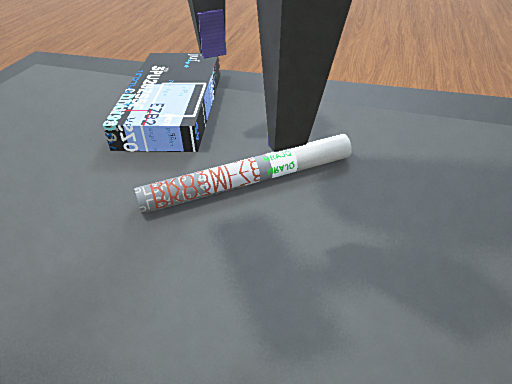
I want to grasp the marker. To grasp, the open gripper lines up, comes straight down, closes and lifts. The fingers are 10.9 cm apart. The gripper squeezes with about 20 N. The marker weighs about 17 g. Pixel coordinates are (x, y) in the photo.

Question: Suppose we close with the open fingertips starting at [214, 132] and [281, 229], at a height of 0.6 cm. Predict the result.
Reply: A finger hits the box on the way in.
